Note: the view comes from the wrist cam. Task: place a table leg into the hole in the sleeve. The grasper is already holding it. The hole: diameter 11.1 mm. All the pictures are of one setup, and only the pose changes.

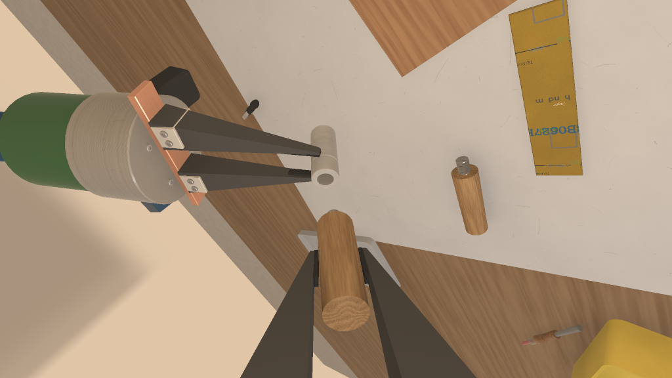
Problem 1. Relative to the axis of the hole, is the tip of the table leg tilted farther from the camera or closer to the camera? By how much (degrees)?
farther, 22°
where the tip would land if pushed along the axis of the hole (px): (331, 180)
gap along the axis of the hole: 30 mm

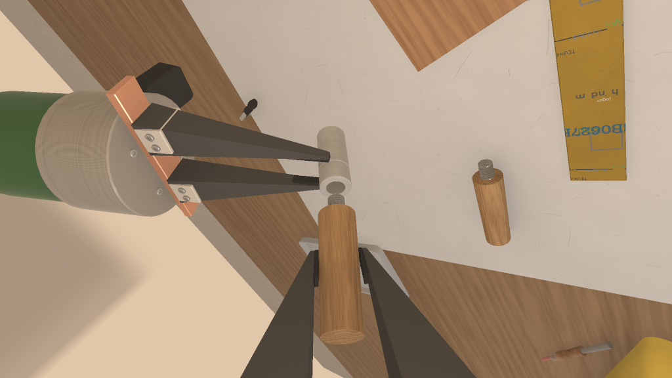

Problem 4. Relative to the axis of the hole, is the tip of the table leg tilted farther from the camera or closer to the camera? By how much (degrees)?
closer, 1°
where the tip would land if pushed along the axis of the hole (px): (335, 192)
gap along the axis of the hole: 5 mm

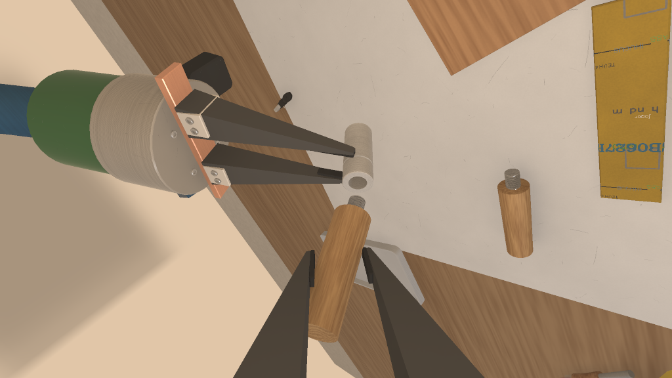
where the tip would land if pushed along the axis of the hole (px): (357, 184)
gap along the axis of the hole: 12 mm

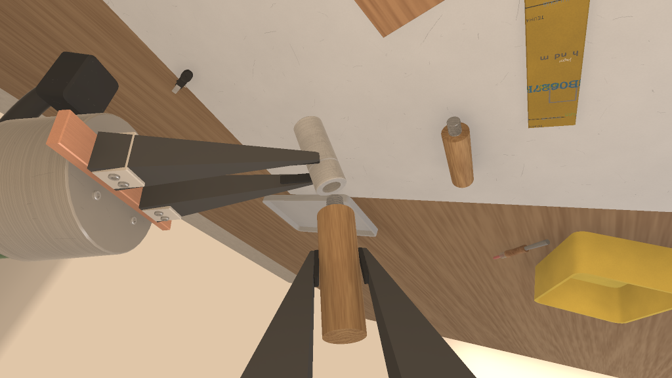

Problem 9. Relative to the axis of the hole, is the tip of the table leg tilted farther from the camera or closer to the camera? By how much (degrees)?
farther, 17°
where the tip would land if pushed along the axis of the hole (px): (331, 190)
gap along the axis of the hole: 6 mm

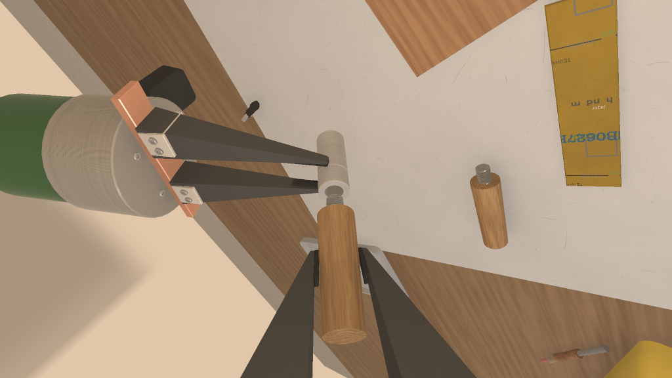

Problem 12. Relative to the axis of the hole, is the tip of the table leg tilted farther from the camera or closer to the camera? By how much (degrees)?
0°
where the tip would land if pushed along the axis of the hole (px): (334, 191)
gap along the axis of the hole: 6 mm

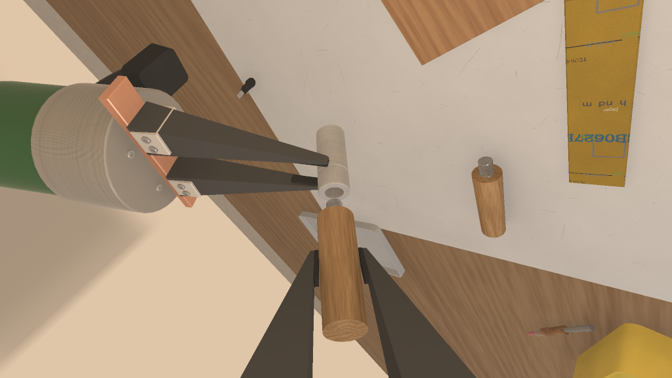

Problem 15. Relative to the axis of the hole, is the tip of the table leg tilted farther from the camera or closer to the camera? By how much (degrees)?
farther, 14°
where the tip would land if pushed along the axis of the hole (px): (333, 198)
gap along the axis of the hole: 4 mm

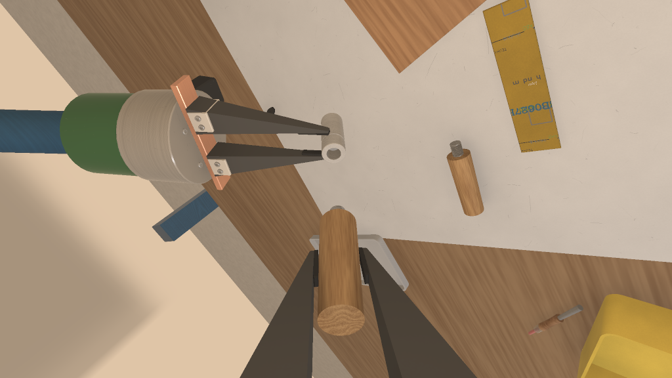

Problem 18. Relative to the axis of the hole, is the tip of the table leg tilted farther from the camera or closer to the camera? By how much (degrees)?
farther, 11°
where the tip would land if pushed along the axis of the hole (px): (333, 145)
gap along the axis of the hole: 69 mm

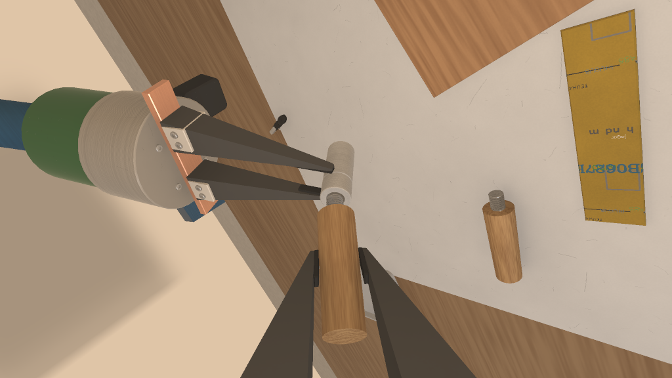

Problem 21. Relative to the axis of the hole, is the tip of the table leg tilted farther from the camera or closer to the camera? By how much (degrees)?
closer, 4°
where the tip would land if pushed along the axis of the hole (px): (335, 194)
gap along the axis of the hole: 4 mm
